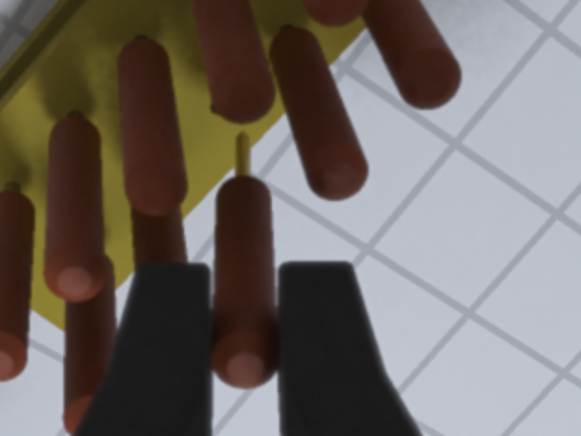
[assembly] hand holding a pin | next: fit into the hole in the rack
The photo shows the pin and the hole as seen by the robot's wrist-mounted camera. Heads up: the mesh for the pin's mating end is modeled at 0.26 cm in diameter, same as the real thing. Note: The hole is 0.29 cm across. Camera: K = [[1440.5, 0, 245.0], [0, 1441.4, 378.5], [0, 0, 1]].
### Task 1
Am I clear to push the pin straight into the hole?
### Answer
No. Tilt the pin's tail end 5 degrees to the right, pivoting on its tip. Move the pin 3.1 mm to the left and 1.9 mm toward the viewer. Then guide it straight in.
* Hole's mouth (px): (218, 107)
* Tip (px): (242, 131)
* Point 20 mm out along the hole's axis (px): (228, 155)
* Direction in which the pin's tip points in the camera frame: [-0.01, -0.54, 0.84]
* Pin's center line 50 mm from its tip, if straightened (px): (277, 276)
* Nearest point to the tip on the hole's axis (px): (222, 124)
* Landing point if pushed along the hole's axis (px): (238, 113)
